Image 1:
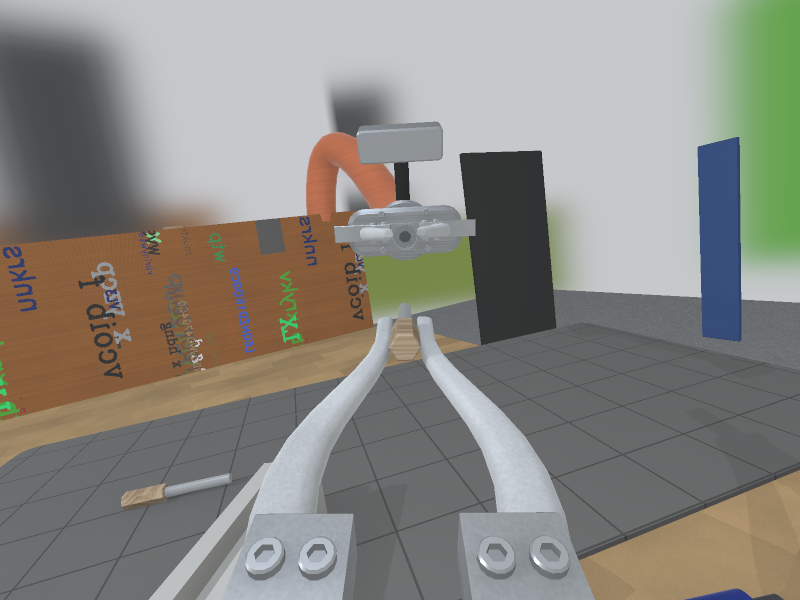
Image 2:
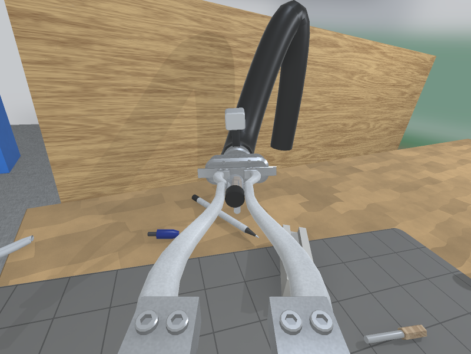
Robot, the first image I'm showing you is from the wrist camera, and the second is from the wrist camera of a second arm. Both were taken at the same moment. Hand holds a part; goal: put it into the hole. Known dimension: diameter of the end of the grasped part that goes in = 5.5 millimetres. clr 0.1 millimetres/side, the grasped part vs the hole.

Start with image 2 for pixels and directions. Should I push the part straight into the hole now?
Not yet. Shift the part 1.5 mm left and 31.5 mm to the near side. Then guide it straight in.
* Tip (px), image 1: [404, 308]
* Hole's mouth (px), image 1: [405, 237]
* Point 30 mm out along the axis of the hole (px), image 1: [405, 239]
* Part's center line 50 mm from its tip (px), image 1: [405, 340]
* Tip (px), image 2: [237, 210]
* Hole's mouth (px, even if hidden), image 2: [234, 182]
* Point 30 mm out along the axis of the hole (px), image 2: [235, 165]
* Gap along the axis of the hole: 13.2 mm
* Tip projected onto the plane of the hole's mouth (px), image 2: [237, 220]
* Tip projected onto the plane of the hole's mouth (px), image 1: [404, 303]
